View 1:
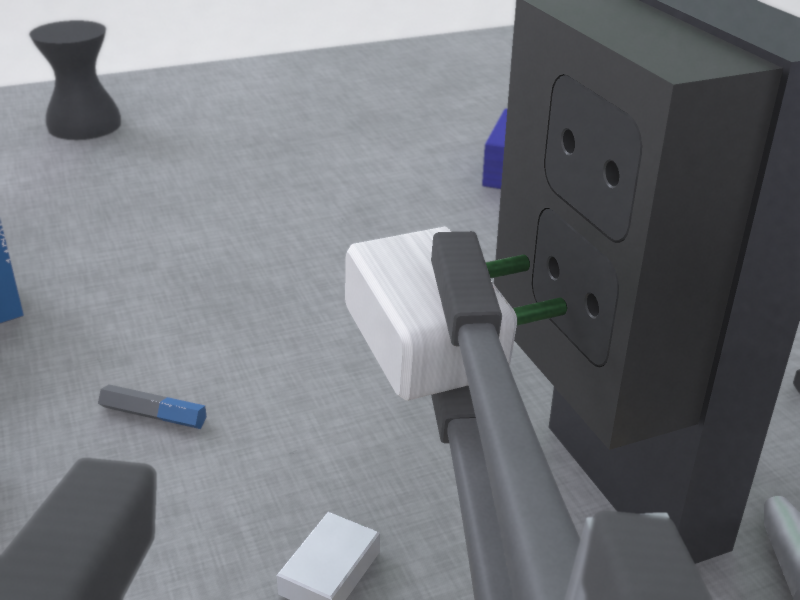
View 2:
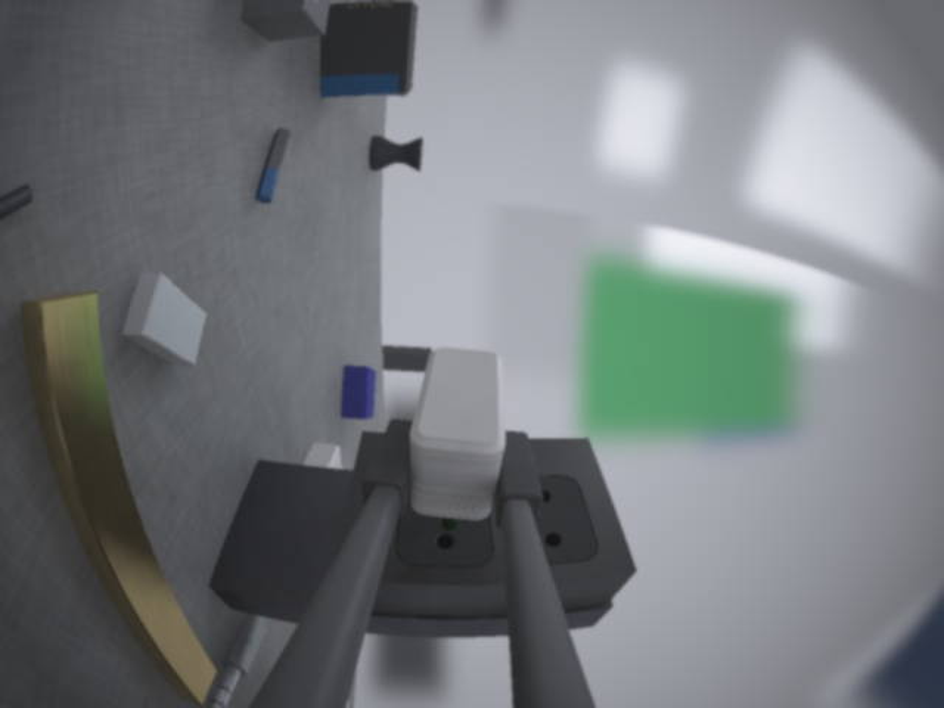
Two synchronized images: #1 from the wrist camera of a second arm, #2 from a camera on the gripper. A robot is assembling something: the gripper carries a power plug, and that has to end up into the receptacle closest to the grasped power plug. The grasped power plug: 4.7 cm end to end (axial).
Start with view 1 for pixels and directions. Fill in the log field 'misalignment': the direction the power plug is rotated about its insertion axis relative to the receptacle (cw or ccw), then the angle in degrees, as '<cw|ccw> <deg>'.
cw 5
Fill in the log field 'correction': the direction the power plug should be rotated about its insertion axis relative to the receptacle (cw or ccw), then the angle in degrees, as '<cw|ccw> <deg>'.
ccw 5
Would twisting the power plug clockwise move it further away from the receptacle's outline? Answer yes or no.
Yes
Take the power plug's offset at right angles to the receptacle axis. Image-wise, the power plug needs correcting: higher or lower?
Lower
